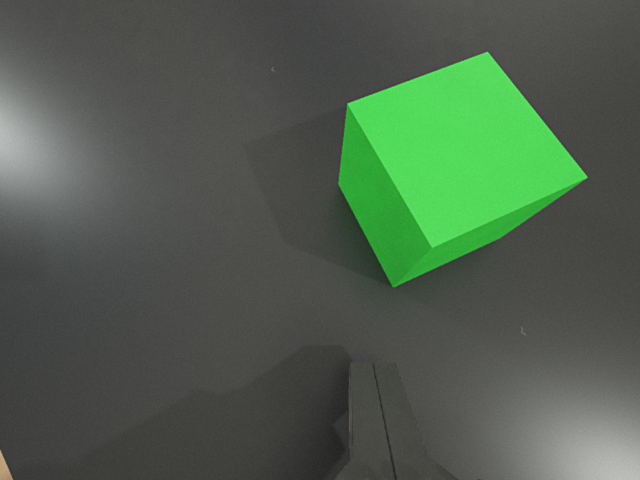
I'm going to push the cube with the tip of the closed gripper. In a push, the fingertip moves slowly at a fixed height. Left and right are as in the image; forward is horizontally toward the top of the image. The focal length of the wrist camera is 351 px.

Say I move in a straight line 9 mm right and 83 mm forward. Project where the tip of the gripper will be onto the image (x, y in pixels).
[382, 188]

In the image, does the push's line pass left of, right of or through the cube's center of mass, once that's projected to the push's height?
Left of it

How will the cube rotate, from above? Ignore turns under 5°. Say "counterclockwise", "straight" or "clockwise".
clockwise

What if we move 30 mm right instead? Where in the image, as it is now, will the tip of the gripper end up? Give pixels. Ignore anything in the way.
[450, 381]
